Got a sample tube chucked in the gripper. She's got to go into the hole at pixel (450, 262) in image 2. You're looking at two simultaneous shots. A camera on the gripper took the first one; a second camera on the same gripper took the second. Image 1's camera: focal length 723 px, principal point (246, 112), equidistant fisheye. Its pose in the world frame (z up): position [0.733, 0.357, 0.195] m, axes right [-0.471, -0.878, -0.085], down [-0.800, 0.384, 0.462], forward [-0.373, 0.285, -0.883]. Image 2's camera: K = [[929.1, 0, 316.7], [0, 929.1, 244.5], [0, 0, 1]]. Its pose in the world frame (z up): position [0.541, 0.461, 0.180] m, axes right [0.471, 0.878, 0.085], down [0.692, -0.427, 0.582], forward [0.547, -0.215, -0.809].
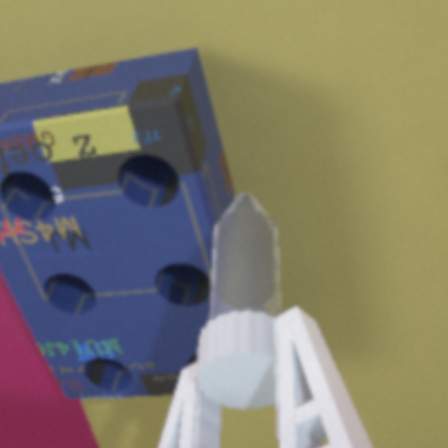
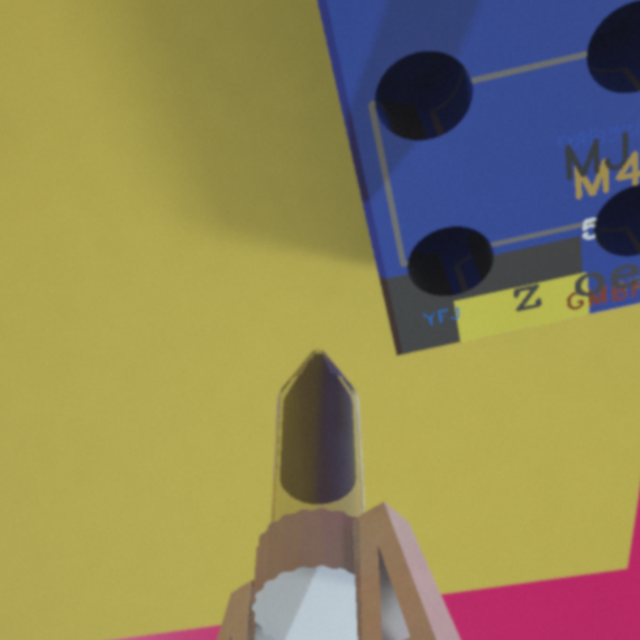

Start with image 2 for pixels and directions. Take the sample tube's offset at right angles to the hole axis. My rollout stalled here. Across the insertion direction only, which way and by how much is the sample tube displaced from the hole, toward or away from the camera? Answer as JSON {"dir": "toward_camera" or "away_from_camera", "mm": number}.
{"dir": "away_from_camera", "mm": 1.7}
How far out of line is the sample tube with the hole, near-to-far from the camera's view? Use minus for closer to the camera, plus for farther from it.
+1.7 mm
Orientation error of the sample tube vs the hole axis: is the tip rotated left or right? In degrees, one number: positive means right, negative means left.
+4
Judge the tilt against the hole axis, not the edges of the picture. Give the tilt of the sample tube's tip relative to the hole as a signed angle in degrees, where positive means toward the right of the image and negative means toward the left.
+4°
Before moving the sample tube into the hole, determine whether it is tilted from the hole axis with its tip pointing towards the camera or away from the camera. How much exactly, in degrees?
Away, 5°
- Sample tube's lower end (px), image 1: (245, 197)
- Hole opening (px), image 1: (148, 181)
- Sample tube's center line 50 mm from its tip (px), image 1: (245, 359)
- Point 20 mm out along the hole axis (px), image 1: (132, 224)
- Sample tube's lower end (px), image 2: (317, 357)
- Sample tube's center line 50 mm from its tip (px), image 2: (318, 577)
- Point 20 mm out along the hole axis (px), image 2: (472, 327)
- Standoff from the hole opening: 16.9 mm
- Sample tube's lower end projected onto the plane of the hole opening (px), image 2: (310, 300)
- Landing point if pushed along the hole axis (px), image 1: (251, 161)
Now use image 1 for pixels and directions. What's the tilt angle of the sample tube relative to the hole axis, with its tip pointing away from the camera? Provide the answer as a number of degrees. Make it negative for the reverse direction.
-3
